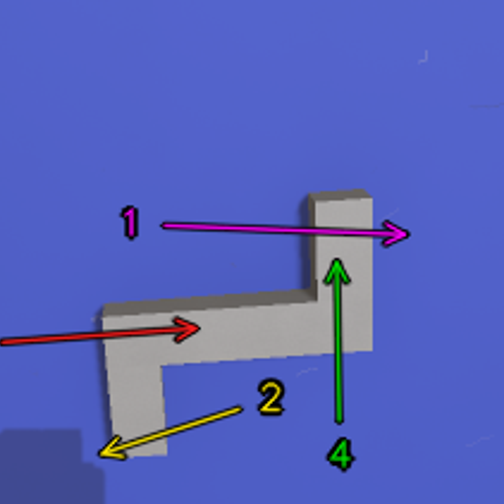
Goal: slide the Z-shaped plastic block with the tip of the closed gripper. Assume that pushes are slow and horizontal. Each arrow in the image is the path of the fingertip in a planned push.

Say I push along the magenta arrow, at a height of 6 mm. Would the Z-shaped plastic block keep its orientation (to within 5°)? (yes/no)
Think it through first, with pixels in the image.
The push goes from [164, 225] to [404, 234].
In the image, it goes mostly right.
The center of mass is at [236, 326].
The push's line passes above the center of mass.
Pushing right, above the center of mass, turns it clockwise.
Answer: no
